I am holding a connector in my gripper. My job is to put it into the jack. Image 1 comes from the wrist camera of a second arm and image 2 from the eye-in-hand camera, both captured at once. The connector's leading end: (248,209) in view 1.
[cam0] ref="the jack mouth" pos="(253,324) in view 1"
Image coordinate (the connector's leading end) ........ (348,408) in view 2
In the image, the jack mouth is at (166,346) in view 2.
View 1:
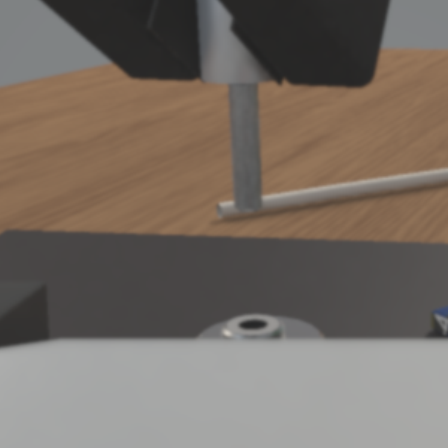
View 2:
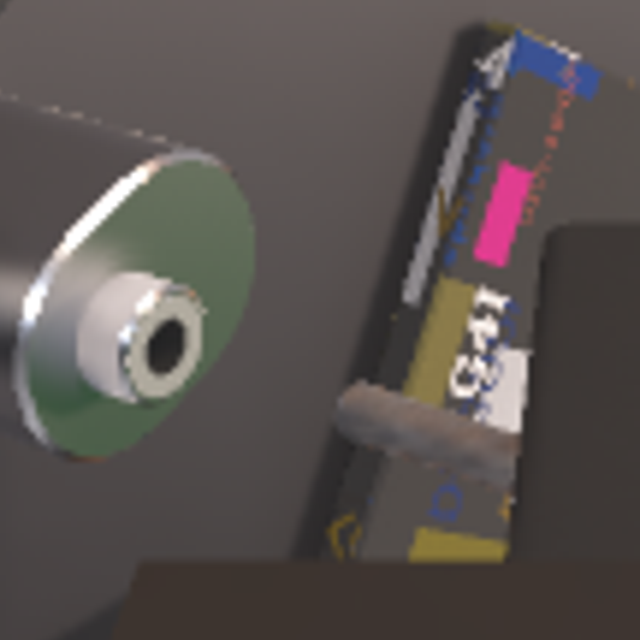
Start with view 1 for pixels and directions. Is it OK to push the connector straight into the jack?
Yes. It's lined up and straight, so push it straight in.

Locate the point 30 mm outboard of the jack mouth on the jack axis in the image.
(243,116)

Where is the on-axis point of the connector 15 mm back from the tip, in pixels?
(243,101)

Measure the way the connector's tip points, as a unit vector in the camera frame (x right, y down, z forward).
[0.02, 0.95, 0.32]

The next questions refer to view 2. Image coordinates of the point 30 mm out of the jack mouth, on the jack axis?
(496,459)

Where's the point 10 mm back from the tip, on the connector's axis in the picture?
(462,447)

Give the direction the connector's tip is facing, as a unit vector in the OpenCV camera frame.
[-0.84, -0.19, 0.51]

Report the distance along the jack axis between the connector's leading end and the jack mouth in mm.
17.1 mm

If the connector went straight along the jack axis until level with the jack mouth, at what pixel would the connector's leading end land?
(167,346)

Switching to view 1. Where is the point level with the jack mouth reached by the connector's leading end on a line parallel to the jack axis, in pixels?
(253,324)
